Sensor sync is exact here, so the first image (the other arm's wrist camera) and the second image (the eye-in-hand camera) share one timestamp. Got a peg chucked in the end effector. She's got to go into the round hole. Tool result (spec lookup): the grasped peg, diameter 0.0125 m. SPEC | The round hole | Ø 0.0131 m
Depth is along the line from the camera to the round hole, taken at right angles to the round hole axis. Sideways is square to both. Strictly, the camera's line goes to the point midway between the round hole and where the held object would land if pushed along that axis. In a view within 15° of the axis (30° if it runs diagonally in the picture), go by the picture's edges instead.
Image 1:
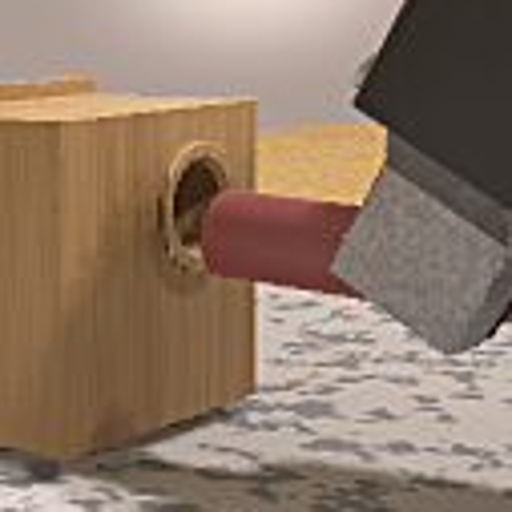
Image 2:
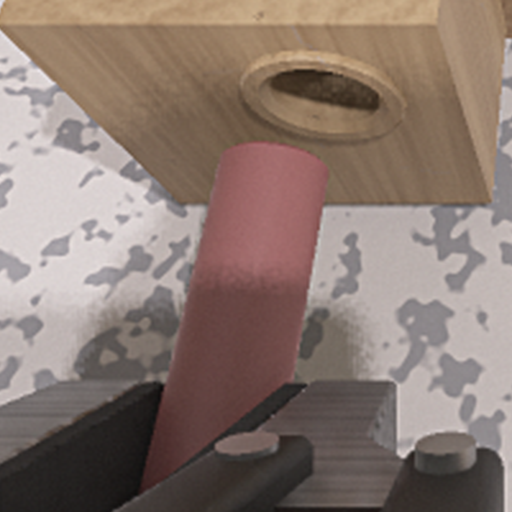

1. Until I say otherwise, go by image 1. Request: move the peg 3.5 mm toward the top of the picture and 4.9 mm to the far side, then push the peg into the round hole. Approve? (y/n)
Yes. It's already straight, so go ahead.
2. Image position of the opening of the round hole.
[202, 206]
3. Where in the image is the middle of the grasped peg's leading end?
[221, 232]
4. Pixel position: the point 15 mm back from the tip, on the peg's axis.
[317, 246]
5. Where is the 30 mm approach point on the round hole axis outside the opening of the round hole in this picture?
[394, 224]
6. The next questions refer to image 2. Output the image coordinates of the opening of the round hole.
[324, 103]
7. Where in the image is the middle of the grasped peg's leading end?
[276, 162]
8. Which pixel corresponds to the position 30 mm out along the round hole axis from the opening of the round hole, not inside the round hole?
[274, 346]
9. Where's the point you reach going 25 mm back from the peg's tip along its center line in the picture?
[233, 371]
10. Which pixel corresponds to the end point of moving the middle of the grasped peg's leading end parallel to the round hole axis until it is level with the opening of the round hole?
[287, 114]
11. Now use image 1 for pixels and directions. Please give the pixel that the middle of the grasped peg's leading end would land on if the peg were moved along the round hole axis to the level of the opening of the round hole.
[181, 228]
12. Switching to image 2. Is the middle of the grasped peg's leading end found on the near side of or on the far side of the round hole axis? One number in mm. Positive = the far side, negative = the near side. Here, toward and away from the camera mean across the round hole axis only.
4.5
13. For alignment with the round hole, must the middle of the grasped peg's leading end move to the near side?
yes
